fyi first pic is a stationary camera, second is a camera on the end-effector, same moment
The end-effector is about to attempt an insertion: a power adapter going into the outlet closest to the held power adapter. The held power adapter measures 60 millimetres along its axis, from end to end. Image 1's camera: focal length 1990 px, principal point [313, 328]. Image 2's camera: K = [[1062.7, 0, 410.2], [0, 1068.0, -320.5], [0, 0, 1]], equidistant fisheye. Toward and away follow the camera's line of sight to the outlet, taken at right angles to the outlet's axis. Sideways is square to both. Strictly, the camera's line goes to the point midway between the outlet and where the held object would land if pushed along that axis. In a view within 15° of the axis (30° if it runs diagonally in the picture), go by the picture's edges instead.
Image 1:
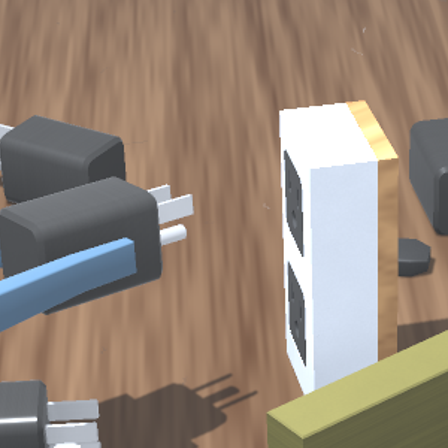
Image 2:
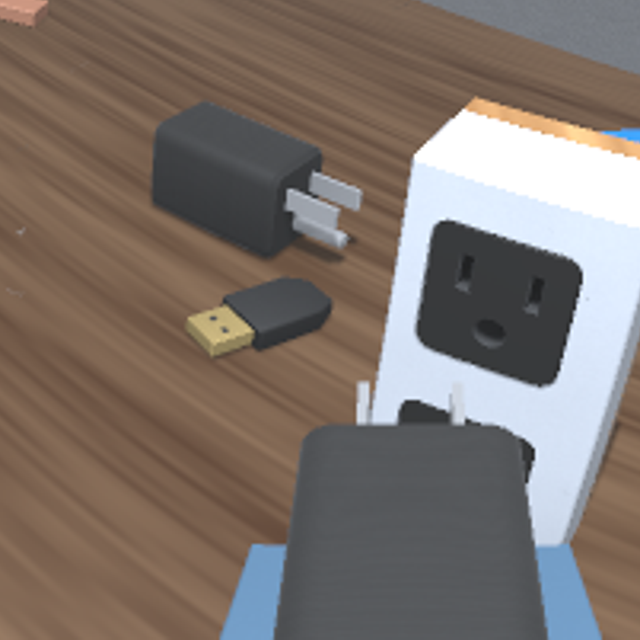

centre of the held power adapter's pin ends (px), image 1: [182, 213]
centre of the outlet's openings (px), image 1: [293, 203]
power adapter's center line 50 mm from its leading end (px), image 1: [47, 254]
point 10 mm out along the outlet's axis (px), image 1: [263, 207]
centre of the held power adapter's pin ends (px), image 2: [410, 423]
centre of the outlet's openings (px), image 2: [494, 307]
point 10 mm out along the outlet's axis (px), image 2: [472, 337]
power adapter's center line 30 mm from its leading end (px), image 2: [410, 570]
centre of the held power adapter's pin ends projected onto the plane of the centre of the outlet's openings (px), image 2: [502, 301]
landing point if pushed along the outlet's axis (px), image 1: [294, 199]

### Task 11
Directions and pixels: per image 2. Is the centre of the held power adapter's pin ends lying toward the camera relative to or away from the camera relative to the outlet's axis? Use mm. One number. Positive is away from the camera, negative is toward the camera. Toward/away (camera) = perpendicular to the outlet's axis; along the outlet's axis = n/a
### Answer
-2.1

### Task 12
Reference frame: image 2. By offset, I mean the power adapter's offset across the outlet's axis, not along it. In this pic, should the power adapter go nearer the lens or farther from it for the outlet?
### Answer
Farther

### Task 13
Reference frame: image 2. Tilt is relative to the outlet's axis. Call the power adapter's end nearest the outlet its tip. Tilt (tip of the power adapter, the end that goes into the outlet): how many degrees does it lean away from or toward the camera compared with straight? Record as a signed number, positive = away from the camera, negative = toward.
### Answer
12°

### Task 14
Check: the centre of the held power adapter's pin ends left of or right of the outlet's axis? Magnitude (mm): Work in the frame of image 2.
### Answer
right, 0.4 mm

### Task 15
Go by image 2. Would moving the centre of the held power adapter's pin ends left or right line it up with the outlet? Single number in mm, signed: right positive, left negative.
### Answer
-0.4

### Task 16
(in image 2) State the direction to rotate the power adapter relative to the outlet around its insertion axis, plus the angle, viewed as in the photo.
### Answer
clockwise, 8°

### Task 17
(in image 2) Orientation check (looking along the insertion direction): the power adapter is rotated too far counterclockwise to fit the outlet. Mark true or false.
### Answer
True

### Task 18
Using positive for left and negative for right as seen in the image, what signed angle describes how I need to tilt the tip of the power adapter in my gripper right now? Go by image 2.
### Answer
-22°

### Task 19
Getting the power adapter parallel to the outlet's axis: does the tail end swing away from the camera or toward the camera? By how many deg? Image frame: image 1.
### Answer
away, 23 deg

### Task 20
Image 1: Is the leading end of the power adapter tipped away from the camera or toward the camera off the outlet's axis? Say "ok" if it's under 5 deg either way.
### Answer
away

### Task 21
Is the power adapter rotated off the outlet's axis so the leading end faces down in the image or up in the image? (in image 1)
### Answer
up

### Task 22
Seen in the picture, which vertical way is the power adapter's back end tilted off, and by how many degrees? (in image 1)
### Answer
Down, 8°
